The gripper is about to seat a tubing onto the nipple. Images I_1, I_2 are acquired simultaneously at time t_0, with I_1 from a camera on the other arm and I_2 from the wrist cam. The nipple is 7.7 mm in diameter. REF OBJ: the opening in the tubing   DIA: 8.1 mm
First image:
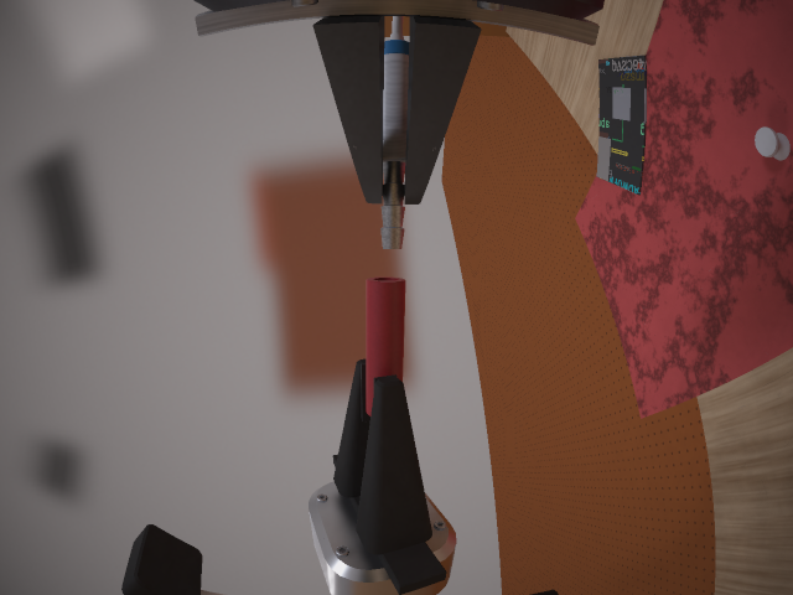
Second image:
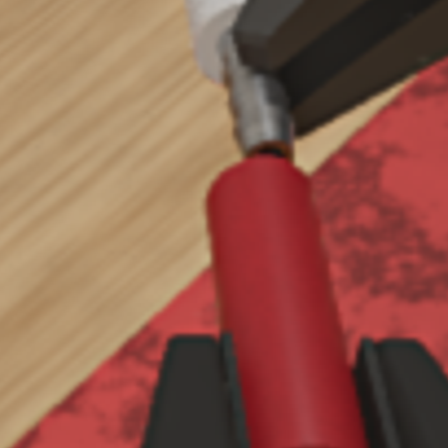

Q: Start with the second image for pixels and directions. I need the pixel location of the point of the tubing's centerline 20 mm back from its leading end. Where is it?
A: (276, 308)

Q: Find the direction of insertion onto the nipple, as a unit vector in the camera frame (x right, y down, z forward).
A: [0.00, -0.68, 0.73]

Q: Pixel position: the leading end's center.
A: (259, 200)

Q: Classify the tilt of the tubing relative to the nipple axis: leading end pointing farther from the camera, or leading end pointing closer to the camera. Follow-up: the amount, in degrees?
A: 0.5 degrees closer

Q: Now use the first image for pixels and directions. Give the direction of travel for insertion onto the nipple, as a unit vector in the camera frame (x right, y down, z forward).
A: [0.02, -0.99, -0.15]

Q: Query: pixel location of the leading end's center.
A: (386, 279)

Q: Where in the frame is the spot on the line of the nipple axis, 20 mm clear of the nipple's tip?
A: (390, 310)

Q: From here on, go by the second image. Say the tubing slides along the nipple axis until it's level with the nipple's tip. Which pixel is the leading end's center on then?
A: (249, 153)

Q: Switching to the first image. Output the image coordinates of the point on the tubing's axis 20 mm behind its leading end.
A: (385, 337)

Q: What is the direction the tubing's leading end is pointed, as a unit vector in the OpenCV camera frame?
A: [0.02, -0.99, -0.17]

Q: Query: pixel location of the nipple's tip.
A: (392, 249)

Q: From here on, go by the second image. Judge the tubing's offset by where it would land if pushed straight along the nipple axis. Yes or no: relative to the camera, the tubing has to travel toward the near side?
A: No

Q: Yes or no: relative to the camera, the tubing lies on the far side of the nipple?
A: No

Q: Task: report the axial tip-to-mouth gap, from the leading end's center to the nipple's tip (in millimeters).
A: 10.0

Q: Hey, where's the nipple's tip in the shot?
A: (269, 160)

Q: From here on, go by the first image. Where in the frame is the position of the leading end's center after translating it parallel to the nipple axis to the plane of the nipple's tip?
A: (386, 248)

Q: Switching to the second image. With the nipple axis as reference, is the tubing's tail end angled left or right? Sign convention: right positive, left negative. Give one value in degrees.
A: -1.3

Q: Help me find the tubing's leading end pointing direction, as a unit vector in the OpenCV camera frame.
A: [0.02, -0.69, 0.72]
